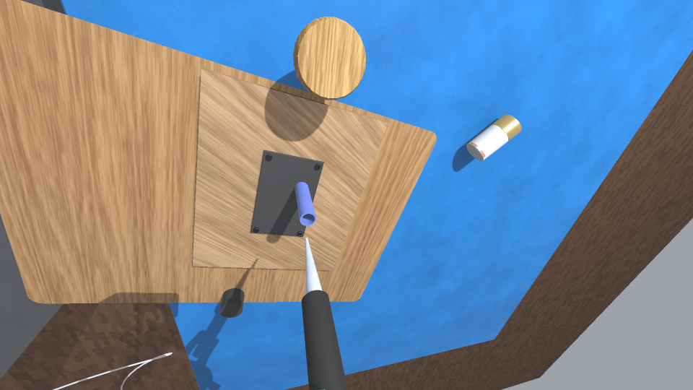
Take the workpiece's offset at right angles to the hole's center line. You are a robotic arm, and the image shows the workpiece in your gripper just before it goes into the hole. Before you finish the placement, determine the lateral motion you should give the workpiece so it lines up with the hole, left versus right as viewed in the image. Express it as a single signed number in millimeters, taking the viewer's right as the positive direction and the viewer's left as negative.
+4.3 mm

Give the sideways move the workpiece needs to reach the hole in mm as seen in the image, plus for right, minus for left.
+4.3 mm

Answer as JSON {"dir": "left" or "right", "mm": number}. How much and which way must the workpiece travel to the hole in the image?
{"dir": "right", "mm": 4.3}

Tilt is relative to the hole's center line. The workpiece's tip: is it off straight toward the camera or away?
Away, by 2°.

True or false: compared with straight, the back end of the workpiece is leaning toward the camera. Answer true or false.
true

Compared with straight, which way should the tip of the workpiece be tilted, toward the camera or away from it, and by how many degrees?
Toward the camera, 2°
